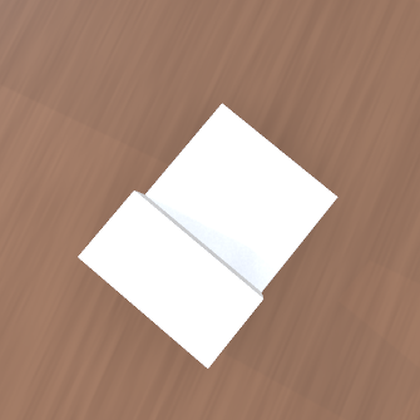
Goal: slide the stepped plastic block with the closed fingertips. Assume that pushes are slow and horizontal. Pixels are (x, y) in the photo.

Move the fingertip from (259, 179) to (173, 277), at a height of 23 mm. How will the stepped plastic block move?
It slides along with almost no turn.
